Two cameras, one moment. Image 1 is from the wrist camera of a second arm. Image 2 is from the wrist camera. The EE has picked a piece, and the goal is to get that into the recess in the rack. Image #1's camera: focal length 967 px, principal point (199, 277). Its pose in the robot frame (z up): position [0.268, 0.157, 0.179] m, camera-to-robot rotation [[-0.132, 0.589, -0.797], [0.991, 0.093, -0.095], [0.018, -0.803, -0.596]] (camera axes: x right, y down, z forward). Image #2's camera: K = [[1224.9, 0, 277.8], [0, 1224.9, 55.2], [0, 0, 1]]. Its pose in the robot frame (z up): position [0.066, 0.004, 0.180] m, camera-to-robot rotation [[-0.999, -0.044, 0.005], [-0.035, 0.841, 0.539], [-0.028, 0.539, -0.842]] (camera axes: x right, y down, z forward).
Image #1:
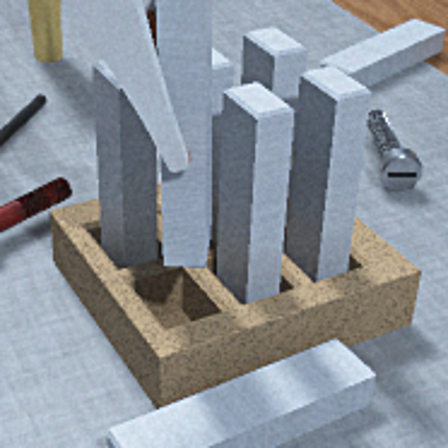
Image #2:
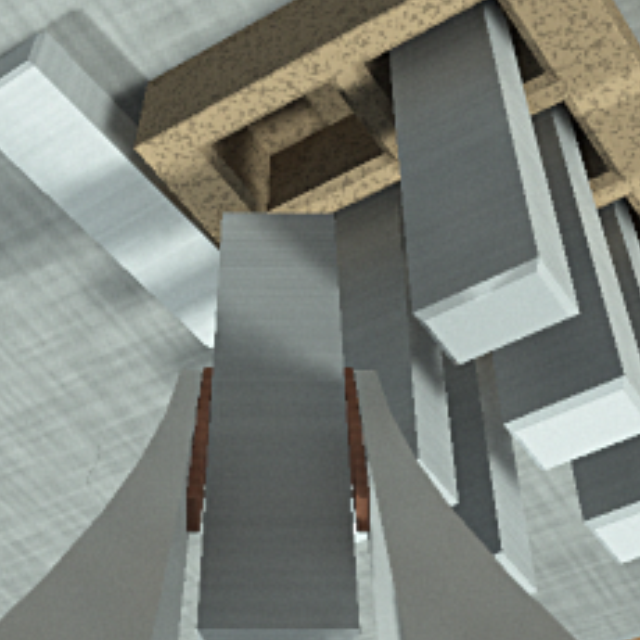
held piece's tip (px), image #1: (188, 251)
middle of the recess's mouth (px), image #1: (174, 292)
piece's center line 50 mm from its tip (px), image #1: (186, 69)
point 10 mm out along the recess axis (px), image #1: (174, 262)
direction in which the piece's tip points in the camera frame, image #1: [0.00, 0.82, 0.57]
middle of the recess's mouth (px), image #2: (297, 154)
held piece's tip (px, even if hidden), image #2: (278, 236)
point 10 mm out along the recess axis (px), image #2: (296, 193)
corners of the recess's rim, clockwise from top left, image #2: (209, 150), (329, 86), (385, 158), (267, 217)
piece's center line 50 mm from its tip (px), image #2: (278, 506)
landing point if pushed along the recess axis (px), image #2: (280, 172)
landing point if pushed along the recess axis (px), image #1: (187, 299)
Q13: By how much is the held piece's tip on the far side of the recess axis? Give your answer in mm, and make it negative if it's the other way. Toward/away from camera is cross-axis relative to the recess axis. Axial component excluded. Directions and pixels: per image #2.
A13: +3.8
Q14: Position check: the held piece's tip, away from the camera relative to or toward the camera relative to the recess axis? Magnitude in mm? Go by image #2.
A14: away, 3.8 mm
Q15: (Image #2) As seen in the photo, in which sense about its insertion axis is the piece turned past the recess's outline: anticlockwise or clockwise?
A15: clockwise
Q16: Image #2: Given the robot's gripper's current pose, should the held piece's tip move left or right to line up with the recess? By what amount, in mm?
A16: right, 2.6 mm
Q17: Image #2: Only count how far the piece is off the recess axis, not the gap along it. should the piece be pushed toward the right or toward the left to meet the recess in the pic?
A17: toward the right
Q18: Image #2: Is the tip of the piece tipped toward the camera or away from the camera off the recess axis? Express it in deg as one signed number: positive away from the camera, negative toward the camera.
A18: +1
